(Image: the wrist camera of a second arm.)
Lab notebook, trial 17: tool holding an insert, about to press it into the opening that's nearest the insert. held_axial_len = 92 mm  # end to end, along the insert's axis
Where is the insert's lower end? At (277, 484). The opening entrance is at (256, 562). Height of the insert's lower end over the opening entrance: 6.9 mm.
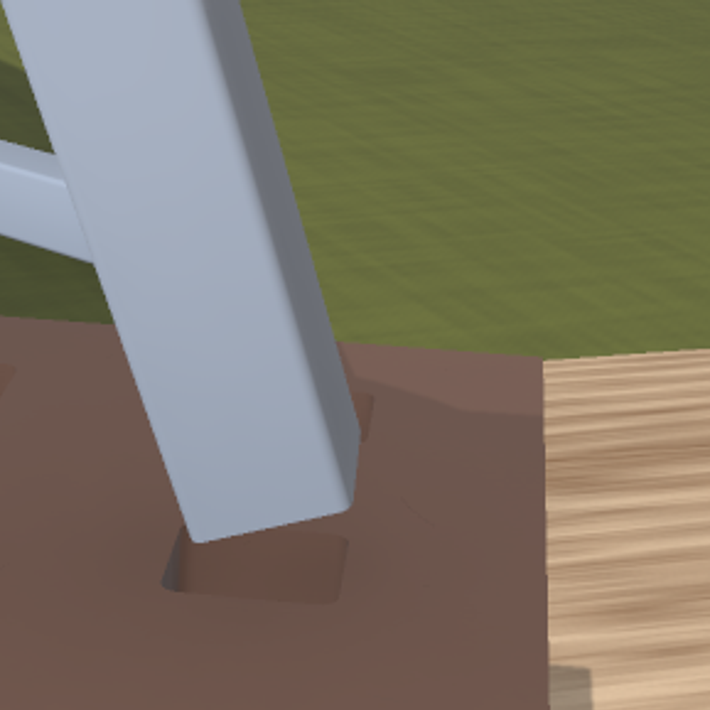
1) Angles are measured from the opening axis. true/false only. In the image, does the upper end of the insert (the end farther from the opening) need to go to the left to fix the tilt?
false
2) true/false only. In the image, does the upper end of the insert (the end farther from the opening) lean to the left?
true
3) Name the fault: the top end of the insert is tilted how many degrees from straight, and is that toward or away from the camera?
8 degrees toward the camera
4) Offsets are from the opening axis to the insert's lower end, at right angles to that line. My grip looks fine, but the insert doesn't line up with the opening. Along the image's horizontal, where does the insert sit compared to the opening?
To the right of it.
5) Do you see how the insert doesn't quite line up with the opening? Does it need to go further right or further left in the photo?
It needs to go further left.
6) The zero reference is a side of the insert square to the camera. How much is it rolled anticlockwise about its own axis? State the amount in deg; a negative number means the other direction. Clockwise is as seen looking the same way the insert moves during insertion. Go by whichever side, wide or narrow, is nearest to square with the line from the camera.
-13
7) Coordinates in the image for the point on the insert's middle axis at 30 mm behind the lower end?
(164, 129)
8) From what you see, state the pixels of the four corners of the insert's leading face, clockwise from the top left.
(207, 460), (361, 424), (352, 509), (189, 545)
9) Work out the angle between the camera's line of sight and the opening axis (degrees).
66 degrees
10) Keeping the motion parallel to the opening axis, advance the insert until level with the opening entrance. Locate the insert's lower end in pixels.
(271, 562)
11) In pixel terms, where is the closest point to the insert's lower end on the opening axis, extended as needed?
(262, 483)
